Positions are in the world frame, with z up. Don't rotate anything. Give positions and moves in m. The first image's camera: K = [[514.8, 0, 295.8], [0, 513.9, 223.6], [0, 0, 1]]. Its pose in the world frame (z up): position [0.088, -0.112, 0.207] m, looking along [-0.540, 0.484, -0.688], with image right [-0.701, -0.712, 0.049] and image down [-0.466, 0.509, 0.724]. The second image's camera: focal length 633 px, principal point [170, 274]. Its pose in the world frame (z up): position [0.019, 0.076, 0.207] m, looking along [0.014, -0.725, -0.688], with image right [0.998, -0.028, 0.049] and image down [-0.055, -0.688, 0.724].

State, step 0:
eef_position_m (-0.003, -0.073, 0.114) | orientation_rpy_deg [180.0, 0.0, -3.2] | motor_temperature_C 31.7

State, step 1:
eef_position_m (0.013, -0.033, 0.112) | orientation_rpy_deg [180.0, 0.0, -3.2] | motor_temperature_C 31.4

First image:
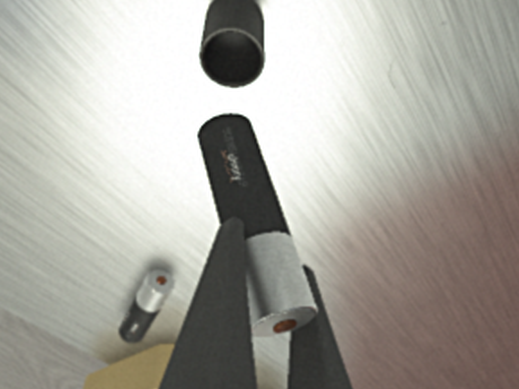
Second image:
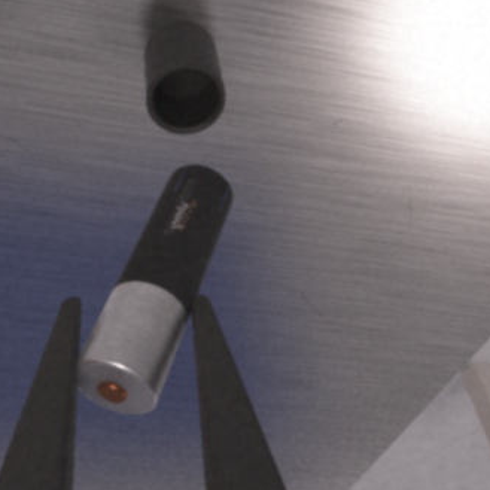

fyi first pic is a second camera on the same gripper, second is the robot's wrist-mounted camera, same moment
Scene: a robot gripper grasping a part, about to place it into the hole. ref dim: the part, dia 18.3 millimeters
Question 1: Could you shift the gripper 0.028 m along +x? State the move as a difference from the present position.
(0.028, 0.000, 0.000)

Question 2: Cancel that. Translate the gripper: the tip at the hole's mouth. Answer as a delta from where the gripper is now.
(-0.001, 0.000, -0.045)

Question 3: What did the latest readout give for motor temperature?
31.4 C
